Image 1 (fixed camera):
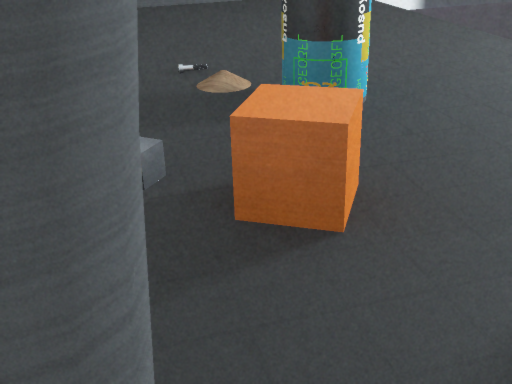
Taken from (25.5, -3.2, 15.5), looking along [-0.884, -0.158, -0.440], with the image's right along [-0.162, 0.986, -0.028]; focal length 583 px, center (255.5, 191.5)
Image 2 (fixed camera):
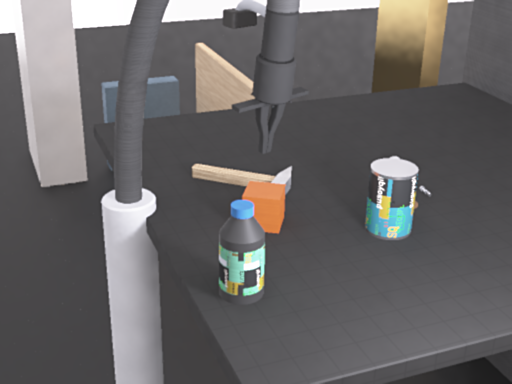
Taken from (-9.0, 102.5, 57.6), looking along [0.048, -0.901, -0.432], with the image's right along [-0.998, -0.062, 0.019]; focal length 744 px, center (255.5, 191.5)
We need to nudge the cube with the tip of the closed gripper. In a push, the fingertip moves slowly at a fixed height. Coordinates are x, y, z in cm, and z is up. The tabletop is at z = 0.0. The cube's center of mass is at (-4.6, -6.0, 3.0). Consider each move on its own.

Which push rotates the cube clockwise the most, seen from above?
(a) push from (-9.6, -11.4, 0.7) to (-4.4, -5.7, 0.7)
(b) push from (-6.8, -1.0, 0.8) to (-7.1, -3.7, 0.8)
(a)

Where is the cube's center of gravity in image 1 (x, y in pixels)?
(300, 153)

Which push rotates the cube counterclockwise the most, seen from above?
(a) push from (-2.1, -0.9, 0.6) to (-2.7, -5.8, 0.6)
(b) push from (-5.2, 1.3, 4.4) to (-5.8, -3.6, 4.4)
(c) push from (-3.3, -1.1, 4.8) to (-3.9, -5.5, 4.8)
(b)

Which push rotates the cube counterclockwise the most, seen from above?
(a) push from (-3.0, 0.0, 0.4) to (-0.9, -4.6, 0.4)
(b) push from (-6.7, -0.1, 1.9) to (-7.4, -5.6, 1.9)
(b)

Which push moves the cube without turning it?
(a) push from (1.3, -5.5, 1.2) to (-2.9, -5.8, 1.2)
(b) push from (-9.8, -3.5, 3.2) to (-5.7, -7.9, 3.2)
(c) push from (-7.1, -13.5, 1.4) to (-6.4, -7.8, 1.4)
(a)
